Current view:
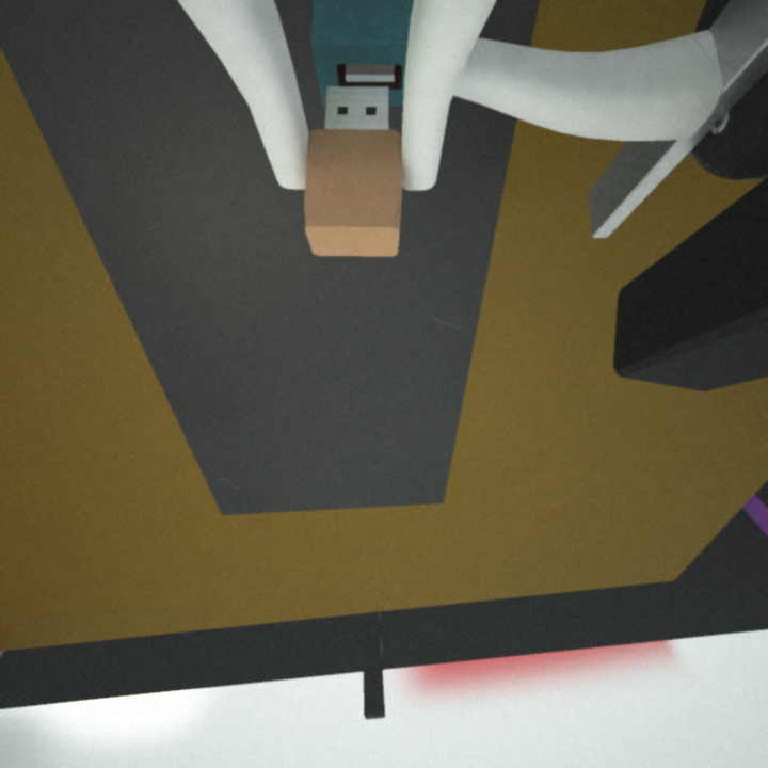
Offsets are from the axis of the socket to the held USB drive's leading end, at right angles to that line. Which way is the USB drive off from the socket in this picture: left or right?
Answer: left
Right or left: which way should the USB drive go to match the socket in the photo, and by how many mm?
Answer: Right, 2.0 mm
